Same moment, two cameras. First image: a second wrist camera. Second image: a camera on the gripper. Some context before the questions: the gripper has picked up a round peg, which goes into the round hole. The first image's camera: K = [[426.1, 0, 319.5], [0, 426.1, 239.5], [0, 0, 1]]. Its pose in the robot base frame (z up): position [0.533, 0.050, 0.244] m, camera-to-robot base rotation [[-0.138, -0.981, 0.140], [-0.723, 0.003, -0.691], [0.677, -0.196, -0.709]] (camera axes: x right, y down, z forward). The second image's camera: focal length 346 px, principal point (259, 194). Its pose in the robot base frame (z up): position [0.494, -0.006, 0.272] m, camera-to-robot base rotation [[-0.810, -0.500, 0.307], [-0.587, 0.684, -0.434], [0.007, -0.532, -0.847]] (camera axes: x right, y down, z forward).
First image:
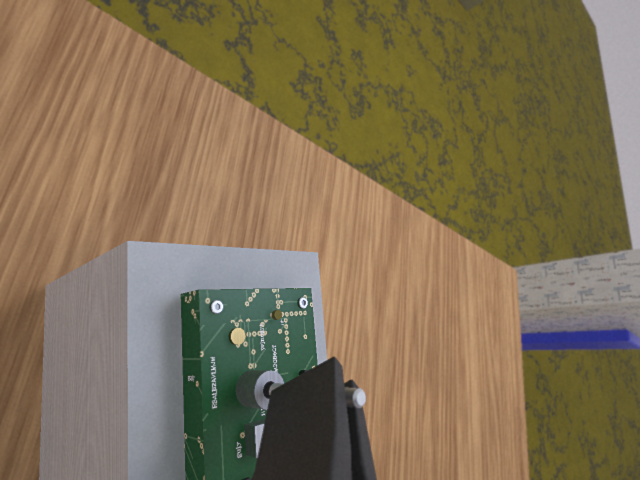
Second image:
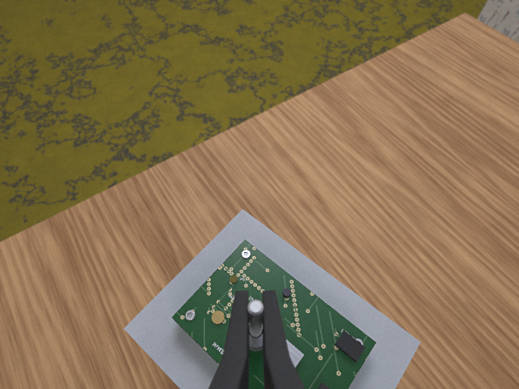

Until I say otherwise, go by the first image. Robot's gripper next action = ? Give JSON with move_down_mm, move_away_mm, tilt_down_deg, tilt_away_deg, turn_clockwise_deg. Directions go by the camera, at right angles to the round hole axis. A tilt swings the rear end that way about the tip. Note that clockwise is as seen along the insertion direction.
{"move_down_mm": -0.1, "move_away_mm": 0.1, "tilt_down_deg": 0, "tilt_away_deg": 0, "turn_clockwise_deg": 0}
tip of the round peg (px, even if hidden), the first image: (273, 390)
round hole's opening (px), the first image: (270, 390)
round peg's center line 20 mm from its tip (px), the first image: (320, 394)
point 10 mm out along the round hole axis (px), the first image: (291, 391)
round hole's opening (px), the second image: (255, 331)
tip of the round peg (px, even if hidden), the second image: (255, 330)
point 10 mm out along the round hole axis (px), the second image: (255, 325)
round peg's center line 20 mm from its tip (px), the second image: (255, 318)
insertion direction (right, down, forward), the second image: [-0.01, 0.53, 0.85]
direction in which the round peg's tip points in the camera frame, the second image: [-0.01, 0.53, 0.85]
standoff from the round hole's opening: 2.0 mm
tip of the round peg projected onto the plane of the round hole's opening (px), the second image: (255, 331)
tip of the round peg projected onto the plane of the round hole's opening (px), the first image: (269, 390)
